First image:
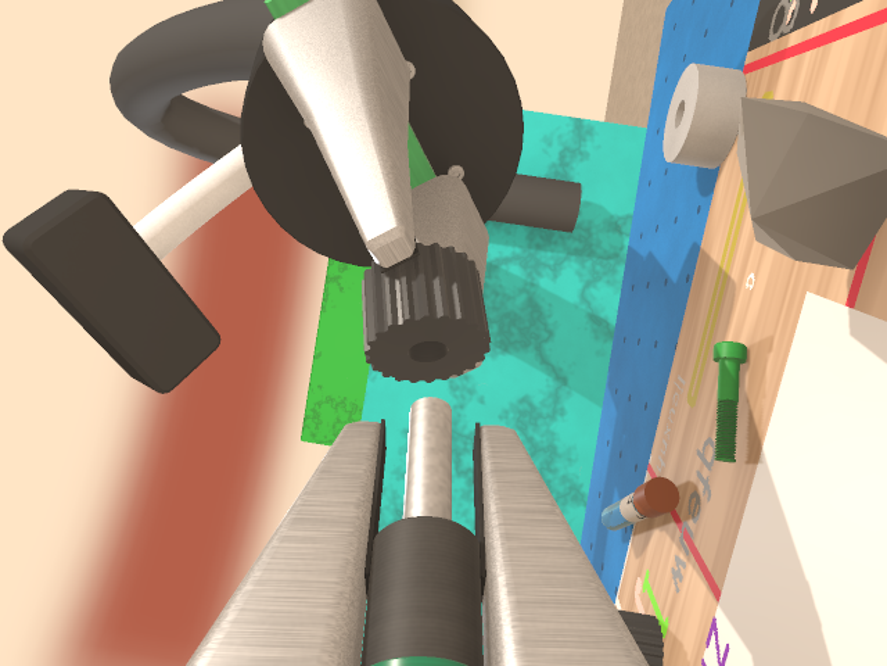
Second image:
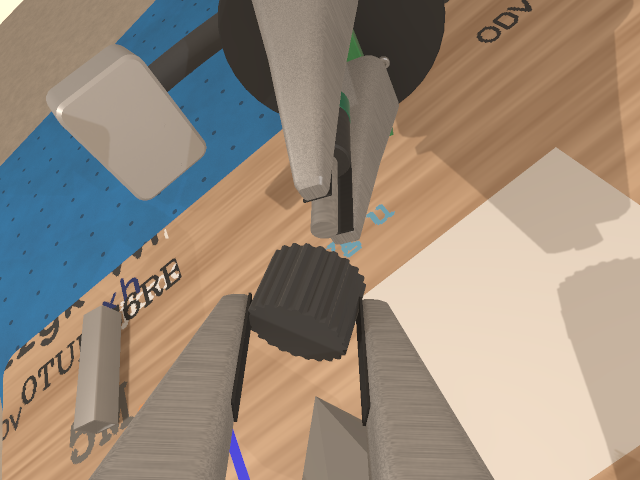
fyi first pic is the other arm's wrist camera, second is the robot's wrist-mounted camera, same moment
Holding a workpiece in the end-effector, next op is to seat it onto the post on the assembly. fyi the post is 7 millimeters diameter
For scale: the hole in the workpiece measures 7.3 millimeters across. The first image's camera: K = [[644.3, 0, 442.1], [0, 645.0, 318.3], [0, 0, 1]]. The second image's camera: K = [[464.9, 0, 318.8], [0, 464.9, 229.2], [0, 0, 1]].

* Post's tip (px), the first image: (430, 411)
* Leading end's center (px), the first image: (428, 351)
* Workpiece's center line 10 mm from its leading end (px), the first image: (423, 307)
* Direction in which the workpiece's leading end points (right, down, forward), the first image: [0.10, 0.82, -0.56]
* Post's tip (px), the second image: (324, 230)
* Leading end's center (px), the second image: (318, 274)
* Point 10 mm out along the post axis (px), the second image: (323, 263)
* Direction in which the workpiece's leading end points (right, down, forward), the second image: [0.30, -0.75, 0.59]
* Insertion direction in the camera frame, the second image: [0.02, -0.79, 0.61]
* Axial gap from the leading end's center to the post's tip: 13.4 mm
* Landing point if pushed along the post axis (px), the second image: (319, 229)
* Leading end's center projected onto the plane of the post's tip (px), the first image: (425, 407)
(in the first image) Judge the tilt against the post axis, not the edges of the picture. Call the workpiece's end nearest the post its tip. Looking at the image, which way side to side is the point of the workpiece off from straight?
Right
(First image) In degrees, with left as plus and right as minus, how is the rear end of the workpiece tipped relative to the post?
+7°
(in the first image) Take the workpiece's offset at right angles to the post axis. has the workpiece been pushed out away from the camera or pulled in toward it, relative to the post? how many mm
pulled in toward the camera, 1.0 mm
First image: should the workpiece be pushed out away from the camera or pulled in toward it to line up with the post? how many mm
pushed out away from the camera, 1.0 mm
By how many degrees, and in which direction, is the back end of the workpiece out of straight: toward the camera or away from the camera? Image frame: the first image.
15°, toward the camera
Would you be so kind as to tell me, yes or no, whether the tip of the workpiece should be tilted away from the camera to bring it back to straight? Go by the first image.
No
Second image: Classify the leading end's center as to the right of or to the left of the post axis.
Left
